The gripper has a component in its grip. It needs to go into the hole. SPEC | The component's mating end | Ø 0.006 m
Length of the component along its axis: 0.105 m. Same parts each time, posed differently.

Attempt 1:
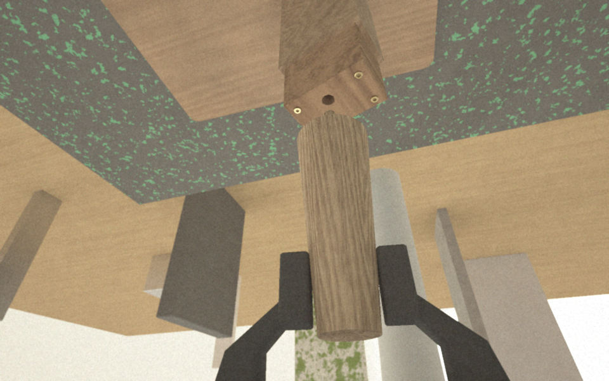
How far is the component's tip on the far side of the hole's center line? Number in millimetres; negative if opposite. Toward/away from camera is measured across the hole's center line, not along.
0
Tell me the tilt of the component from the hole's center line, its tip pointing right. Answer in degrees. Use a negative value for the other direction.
0
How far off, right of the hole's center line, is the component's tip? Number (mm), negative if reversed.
0
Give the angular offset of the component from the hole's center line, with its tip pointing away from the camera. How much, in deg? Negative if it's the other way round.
0
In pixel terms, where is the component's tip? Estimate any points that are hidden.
(329, 114)

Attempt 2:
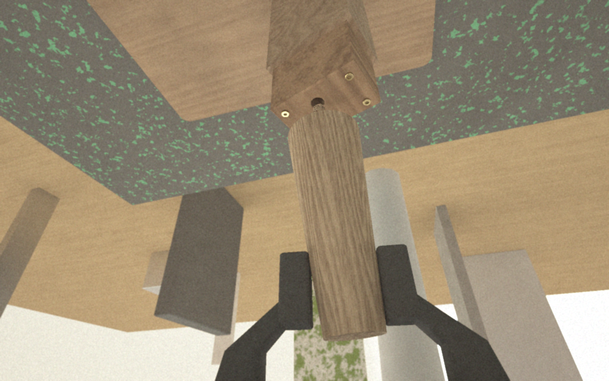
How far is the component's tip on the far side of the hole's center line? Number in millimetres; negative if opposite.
+1
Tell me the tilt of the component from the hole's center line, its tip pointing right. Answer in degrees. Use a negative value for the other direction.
-4
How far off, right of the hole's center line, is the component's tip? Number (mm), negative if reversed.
0
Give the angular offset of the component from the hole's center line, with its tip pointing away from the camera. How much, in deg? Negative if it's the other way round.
-3
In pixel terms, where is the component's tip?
(318, 107)

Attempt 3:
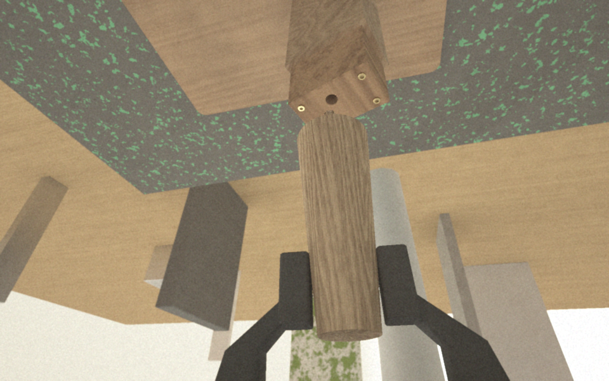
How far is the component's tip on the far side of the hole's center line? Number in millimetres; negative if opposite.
-3
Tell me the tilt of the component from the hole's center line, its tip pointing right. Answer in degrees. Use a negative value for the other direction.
-3
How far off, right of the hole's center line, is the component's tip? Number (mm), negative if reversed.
-1
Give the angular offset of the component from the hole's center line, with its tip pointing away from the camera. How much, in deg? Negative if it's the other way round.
0
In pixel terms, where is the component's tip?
(329, 114)

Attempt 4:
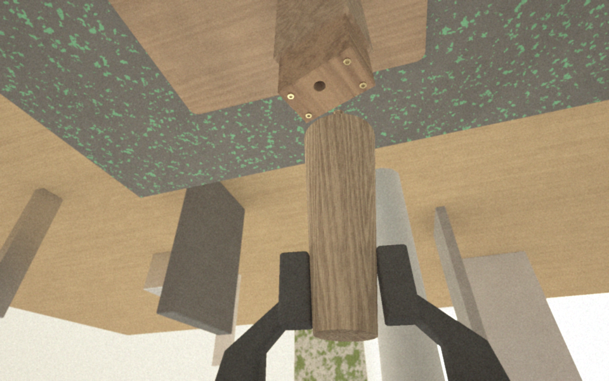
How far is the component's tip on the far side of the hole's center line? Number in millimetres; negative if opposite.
-2
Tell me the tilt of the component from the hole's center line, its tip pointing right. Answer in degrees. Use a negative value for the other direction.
+3
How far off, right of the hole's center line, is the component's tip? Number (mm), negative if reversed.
+9
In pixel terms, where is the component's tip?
(338, 113)

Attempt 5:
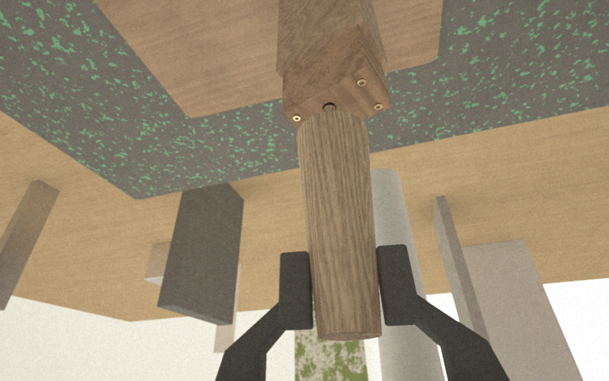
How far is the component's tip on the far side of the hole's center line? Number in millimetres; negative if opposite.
0
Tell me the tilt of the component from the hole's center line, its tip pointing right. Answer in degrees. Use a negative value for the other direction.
0
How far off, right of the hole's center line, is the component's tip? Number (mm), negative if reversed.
0
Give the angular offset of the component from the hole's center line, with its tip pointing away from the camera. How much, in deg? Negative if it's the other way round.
0
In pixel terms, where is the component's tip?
(329, 109)

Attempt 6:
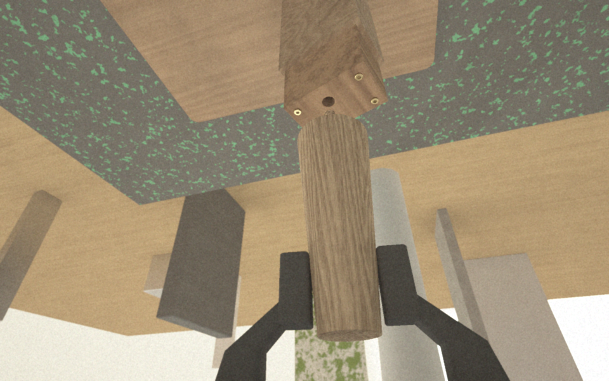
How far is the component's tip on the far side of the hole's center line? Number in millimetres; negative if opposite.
0
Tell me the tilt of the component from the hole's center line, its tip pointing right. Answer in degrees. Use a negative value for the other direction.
0
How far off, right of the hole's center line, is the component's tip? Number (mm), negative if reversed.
0
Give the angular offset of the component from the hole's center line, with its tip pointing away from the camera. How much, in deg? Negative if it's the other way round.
0
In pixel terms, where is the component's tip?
(329, 114)
